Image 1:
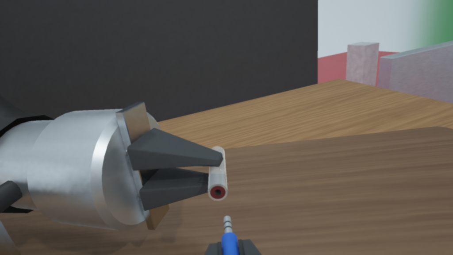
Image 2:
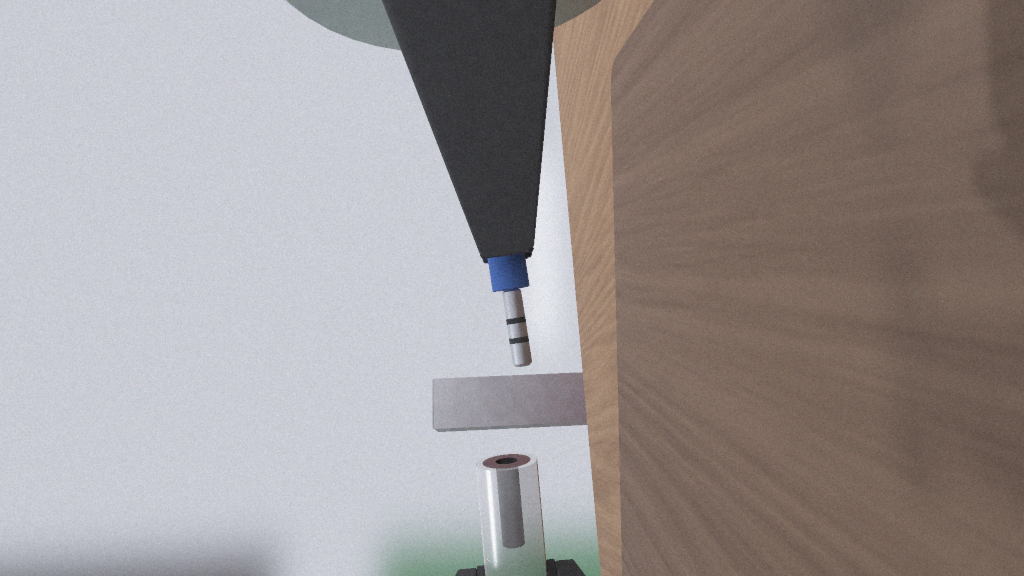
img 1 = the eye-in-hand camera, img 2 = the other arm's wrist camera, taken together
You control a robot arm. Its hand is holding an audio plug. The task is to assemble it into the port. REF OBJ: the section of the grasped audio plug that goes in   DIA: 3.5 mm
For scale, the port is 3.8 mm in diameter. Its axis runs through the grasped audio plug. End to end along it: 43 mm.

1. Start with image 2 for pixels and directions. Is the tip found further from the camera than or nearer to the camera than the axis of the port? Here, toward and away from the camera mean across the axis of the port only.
further

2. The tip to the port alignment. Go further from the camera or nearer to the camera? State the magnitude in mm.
4 mm nearer

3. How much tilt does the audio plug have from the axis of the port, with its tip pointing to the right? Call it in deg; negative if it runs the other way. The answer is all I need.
4

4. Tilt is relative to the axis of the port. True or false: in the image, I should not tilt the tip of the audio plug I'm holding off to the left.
False
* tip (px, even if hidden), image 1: (227, 218)
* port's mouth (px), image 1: (217, 192)
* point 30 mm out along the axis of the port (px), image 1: (218, 234)
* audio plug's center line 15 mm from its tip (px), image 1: (229, 240)
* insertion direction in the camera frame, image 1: [-0.03, -0.34, 0.94]
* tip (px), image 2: (523, 365)
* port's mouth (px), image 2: (506, 461)
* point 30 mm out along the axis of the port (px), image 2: (491, 286)
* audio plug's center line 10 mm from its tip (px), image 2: (514, 310)
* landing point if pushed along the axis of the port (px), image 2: (530, 452)
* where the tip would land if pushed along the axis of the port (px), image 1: (225, 198)
